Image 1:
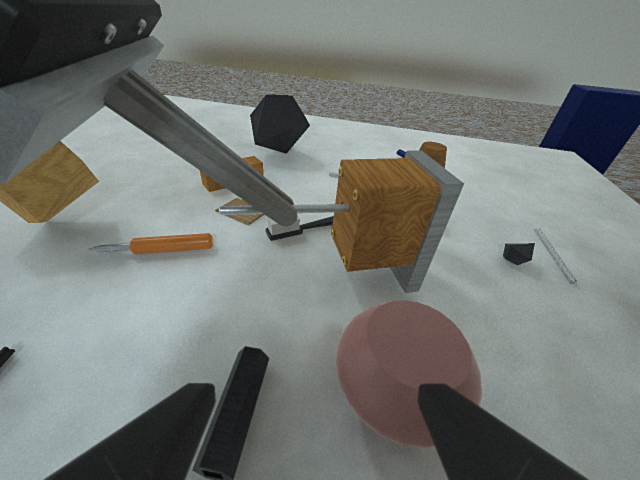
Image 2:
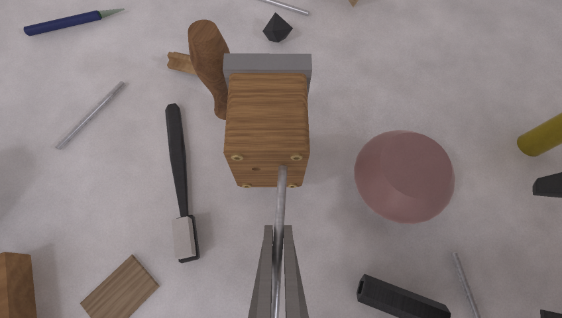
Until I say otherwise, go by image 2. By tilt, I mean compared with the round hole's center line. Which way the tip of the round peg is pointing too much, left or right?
It points too much to the right.
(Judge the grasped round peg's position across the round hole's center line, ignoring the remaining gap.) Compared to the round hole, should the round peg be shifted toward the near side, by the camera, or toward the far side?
Toward the far side, 6.9 mm.
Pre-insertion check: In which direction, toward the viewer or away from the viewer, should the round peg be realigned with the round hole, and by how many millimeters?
Away from the viewer, 6.9 mm
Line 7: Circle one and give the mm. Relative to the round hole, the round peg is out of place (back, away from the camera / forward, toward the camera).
Forward, toward the camera, 6.9 mm
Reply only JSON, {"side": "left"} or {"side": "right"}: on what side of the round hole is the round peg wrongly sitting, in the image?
{"side": "right"}
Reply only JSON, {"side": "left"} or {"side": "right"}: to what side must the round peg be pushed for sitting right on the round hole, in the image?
{"side": "left"}
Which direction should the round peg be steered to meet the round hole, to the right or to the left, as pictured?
It should be steered to the left.
